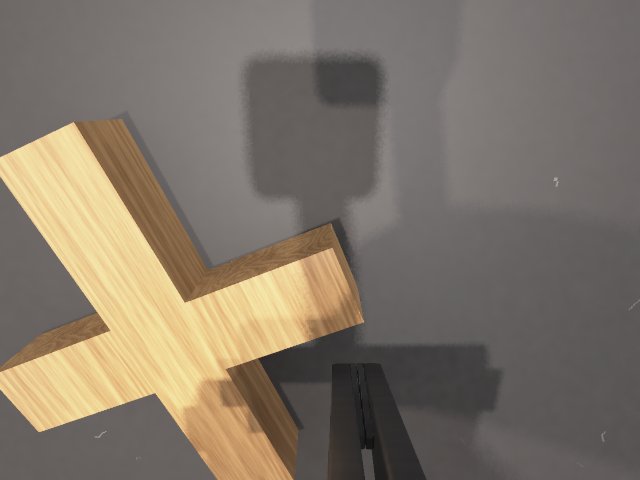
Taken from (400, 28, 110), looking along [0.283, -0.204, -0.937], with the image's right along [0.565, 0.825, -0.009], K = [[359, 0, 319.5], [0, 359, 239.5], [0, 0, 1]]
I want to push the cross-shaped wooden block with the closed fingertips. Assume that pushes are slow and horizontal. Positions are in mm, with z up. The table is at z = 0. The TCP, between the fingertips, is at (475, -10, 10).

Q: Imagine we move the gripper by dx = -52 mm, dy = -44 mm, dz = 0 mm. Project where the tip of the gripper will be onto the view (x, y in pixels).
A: (157, 321)

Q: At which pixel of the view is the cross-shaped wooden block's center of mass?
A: (182, 329)

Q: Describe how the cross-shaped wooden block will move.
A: It slides along with almost no turn.

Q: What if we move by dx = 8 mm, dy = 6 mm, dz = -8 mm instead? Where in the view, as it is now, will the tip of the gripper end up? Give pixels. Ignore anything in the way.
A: (380, 361)

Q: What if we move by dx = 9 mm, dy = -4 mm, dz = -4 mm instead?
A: (358, 382)

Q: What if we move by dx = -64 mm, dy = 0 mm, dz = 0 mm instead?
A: (237, 218)

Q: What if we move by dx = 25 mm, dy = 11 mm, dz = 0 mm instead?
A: (419, 400)
